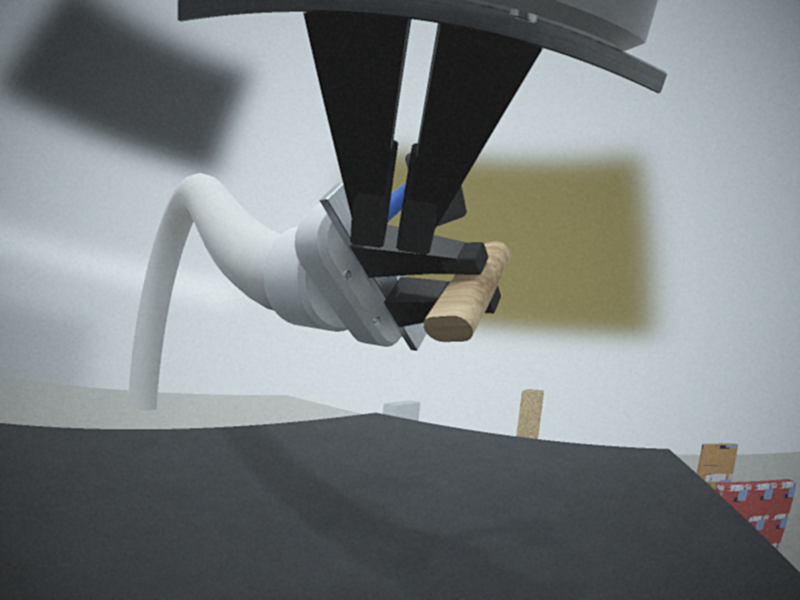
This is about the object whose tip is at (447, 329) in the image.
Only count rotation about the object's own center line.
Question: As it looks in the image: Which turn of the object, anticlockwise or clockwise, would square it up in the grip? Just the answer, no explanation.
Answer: clockwise
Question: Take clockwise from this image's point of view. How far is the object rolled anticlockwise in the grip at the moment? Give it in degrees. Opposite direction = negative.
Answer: 6.1
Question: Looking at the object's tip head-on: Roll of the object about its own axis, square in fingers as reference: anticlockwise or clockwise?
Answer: anticlockwise
